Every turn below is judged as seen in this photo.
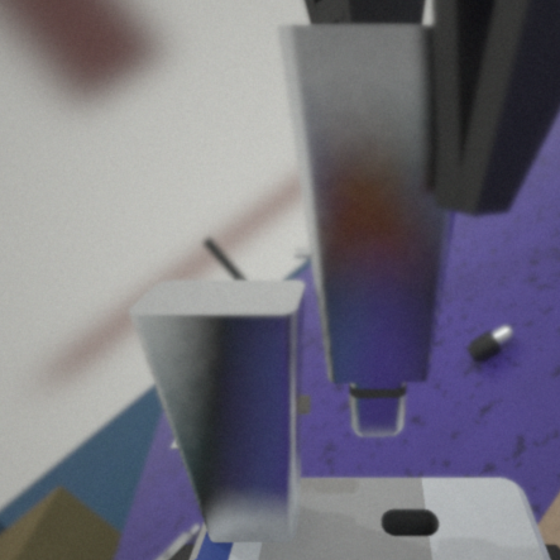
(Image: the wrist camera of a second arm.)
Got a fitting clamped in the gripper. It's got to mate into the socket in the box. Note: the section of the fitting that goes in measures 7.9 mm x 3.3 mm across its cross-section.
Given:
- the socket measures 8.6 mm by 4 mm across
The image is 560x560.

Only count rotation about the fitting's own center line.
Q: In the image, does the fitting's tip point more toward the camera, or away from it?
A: Away

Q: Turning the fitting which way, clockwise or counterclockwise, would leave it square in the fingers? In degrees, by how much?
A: Counterclockwise, 28°
